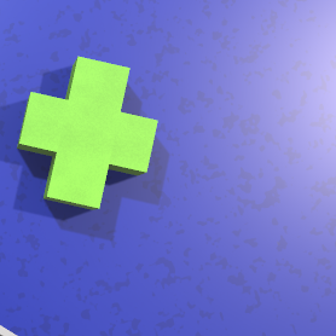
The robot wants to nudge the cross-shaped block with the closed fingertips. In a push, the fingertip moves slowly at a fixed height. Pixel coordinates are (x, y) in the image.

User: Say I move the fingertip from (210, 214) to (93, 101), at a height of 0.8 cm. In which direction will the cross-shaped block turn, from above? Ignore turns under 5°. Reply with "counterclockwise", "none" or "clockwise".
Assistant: counterclockwise
